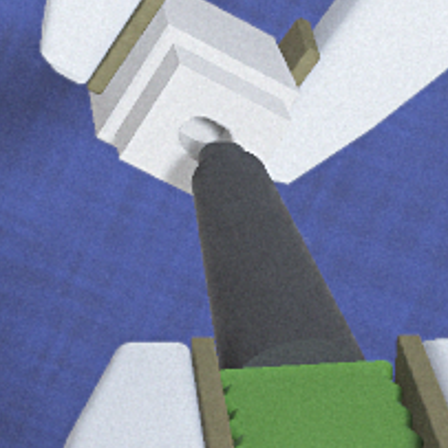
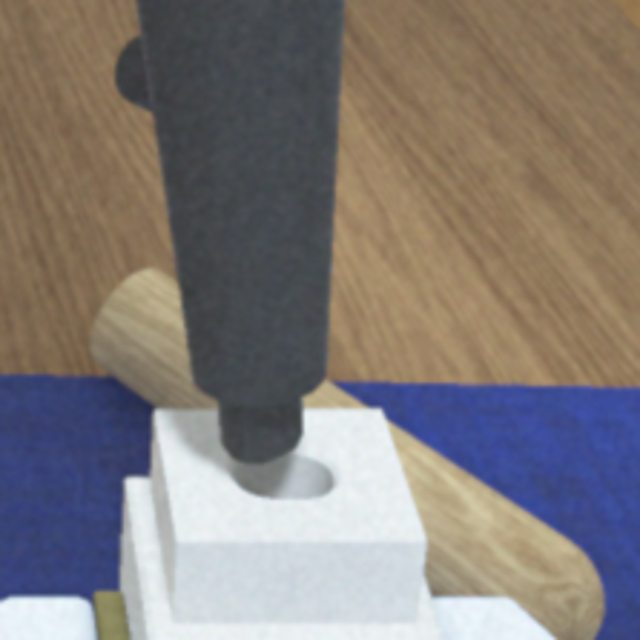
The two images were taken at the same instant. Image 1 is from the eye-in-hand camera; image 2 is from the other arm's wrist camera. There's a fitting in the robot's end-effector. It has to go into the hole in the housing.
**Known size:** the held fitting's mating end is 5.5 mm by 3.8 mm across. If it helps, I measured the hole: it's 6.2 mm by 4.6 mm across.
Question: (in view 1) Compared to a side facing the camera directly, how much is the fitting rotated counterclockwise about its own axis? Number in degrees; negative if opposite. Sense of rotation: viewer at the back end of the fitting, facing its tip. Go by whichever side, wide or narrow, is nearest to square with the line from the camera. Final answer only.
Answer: -17
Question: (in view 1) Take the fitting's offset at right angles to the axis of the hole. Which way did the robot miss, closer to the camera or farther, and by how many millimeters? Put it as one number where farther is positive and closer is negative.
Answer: +1.0 mm
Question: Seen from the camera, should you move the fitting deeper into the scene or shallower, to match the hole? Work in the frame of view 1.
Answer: Shallower
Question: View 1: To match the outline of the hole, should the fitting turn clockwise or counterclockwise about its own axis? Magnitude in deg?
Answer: Clockwise, 31 degrees
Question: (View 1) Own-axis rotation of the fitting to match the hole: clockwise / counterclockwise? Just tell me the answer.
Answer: Clockwise
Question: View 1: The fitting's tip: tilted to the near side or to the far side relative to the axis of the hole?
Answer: Near side
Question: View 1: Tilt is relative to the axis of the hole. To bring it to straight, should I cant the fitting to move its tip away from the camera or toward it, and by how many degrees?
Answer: Tip away from the camera, 7°
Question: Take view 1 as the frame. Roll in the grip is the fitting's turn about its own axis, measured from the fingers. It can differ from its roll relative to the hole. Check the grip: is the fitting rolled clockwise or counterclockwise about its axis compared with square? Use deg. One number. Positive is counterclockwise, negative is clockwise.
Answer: 0
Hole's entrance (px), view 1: [206, 140]
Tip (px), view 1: [220, 154]
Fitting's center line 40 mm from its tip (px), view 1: [305, 410]
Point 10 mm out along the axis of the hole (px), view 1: [219, 182]
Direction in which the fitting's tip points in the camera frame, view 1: [-0.07, -0.39, 0.92]
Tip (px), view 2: [262, 445]
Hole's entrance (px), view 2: [284, 472]
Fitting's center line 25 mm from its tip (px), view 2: [243, 66]
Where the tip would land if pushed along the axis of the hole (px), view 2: [260, 474]
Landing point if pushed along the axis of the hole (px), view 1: [218, 145]
